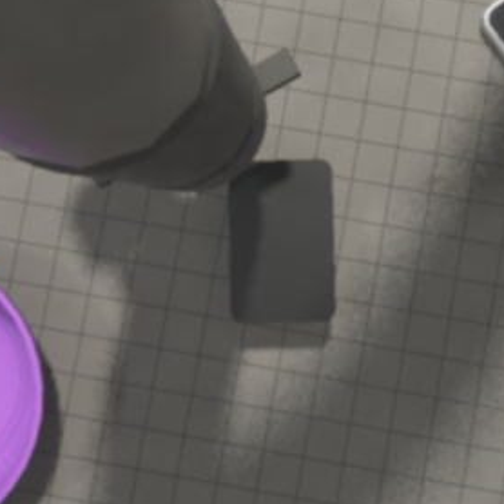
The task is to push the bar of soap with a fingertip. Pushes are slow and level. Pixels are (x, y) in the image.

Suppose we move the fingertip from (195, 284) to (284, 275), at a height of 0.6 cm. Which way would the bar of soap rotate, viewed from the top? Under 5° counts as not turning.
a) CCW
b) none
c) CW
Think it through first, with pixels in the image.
In the image, it goes mostly right.
The center of mass is at (283, 239).
The push's line passes below the center of mass.
Pushing right, below the center of mass, turns it counterclockwise.
Answer: a
